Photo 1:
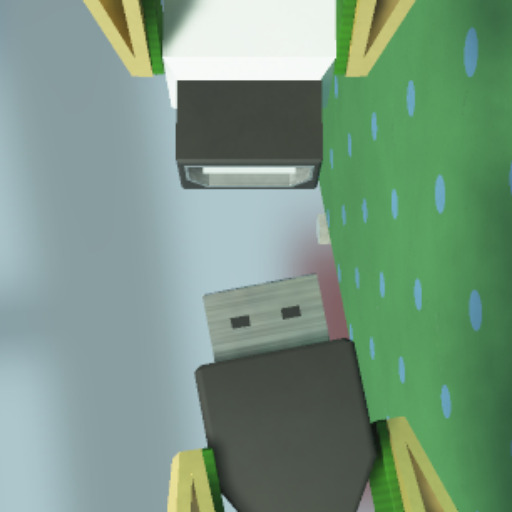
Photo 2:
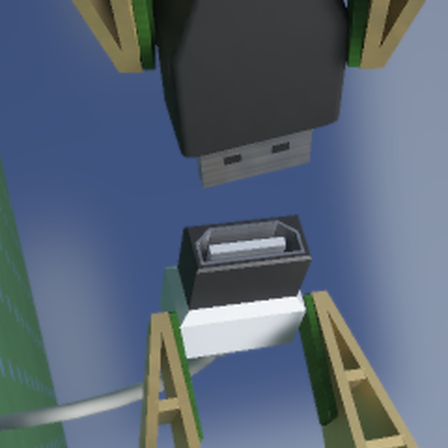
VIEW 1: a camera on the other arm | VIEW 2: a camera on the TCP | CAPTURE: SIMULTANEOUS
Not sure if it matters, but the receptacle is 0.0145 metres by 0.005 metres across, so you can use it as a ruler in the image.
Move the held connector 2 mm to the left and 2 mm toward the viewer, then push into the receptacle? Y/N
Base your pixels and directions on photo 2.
No. That move goes the wrong way. Tilt the held connector's back end 9.5 degrees to the right and 4.8 degrees away from the viewer, pivoting on its tip. Move the held connector 2 mm to the right and 2 mm toward the viewer. Then slide it straight in.
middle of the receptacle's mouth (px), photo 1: (249, 176)
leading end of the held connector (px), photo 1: (259, 288)
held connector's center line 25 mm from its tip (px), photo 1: (297, 487)
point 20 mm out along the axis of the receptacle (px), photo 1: (249, 338)
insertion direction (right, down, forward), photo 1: [0.00, -1.00, 0.10]
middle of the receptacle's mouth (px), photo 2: (248, 241)
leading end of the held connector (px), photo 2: (251, 162)
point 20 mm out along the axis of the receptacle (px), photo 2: (277, 139)
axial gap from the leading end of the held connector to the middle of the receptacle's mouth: 13 mm
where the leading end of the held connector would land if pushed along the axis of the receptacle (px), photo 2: (235, 226)
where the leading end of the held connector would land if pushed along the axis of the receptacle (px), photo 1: (259, 186)
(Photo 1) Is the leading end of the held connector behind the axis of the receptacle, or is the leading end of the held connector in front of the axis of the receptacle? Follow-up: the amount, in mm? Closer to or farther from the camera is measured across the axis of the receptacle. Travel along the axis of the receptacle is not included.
behind, 3 mm
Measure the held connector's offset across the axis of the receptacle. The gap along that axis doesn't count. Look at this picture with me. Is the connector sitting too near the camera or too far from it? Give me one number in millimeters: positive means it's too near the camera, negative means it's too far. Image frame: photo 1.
-3 mm
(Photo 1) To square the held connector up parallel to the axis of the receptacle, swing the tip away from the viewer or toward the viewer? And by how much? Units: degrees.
away, 0.1 degrees
